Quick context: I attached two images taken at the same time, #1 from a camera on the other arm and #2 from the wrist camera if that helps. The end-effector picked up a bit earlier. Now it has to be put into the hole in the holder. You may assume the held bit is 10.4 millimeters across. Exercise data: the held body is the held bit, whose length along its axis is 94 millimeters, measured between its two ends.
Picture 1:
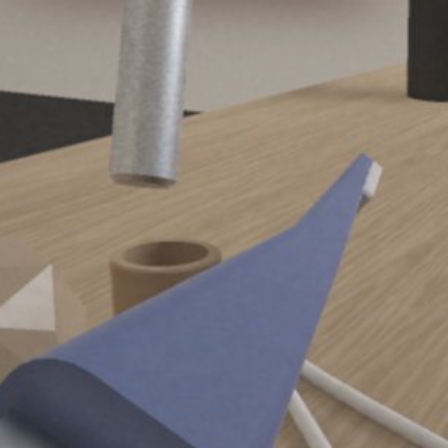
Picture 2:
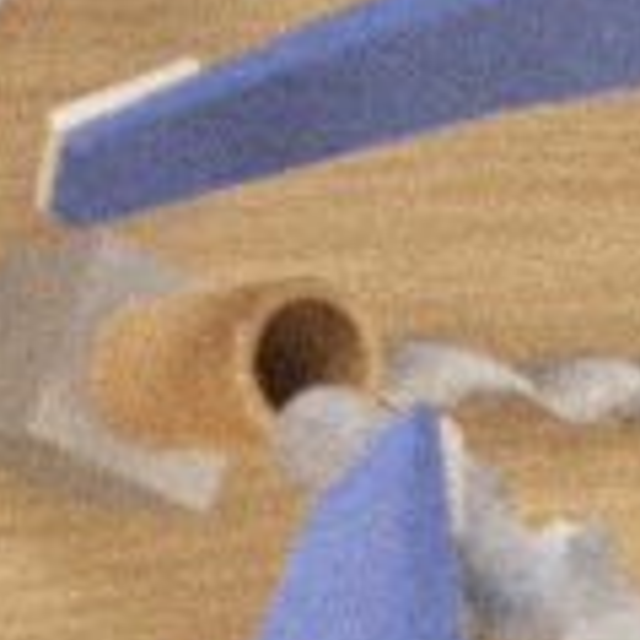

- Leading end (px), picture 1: (142,184)
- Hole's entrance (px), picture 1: (165,253)
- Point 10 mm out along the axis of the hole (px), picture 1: (162,191)
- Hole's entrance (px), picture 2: (311,363)
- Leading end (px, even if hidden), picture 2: (324,442)
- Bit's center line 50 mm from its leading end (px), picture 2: (455,526)
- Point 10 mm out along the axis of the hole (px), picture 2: (366,360)
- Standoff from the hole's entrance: 9.1 mm
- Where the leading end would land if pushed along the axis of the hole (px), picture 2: (275,443)
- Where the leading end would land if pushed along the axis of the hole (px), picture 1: (146,239)
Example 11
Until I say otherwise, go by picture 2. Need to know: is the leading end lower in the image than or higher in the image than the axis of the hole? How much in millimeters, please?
Lower, 7.4 mm
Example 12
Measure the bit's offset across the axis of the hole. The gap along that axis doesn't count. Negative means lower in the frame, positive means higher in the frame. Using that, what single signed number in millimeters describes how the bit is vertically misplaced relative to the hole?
-7.4 mm
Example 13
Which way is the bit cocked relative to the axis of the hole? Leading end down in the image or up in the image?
Up
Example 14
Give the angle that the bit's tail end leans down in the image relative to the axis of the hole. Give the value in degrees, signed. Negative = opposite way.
+6.5
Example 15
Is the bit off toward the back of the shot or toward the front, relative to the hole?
Toward the front
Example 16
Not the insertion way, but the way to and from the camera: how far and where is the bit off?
4.4 mm too close to the camera
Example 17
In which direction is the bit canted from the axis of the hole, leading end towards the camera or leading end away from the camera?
Away
